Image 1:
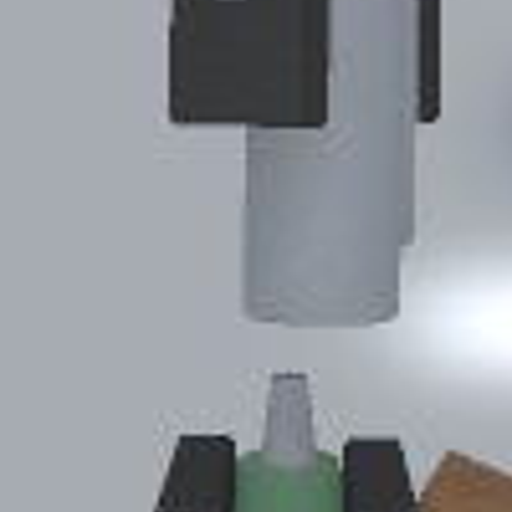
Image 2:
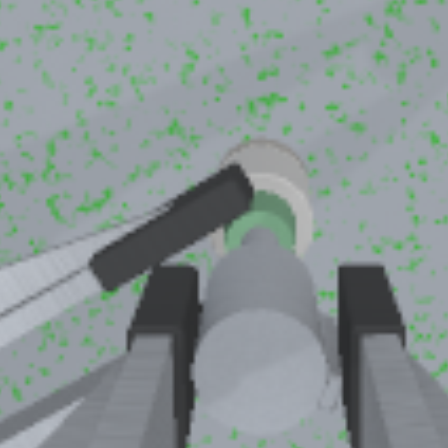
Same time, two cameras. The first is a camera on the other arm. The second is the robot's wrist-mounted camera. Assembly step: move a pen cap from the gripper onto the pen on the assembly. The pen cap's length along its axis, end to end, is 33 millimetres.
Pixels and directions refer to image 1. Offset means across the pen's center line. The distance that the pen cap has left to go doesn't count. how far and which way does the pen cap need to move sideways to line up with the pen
3.1 mm left

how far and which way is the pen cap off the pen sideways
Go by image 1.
3.1 mm right

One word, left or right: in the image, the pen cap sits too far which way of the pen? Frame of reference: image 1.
right

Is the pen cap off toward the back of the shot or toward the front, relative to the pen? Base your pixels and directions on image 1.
Toward the front
